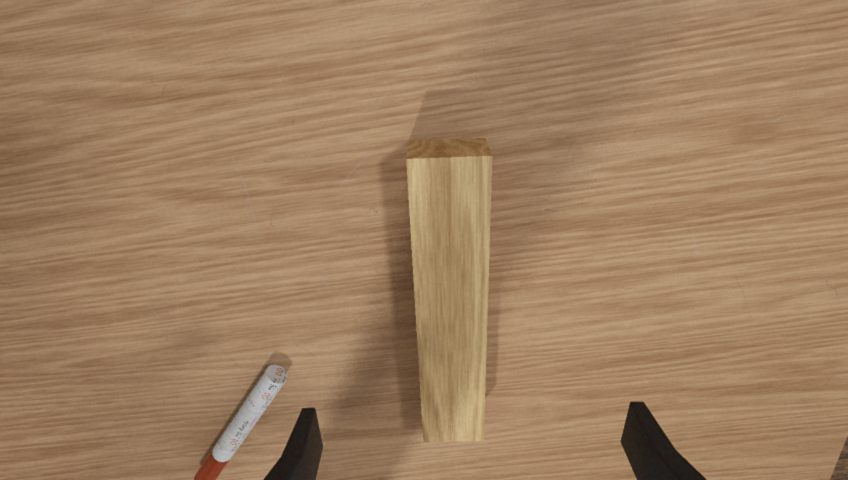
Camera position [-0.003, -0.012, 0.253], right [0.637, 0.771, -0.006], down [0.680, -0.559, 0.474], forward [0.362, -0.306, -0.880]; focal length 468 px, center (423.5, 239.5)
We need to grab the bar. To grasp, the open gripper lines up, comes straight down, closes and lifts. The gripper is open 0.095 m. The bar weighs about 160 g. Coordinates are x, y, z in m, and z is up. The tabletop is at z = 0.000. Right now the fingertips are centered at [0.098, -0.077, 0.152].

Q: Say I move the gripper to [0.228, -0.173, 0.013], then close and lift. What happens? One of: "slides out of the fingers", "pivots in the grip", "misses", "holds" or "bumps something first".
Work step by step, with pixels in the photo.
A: Open fingertips: [392, 422] and [522, 420]
Their height above the table: 0.013 m
Way in: clear.
The fingers overlap it by 0.018 m from their tips.
Width at the pads: 0.041 m
Once gripped, the pads press on it head-on.
Weight: about 160 g
Center of mass: [450, 308], 0.101 m horizontally from the middle of where it's gripped
The pads can hold that.
Answer: holds
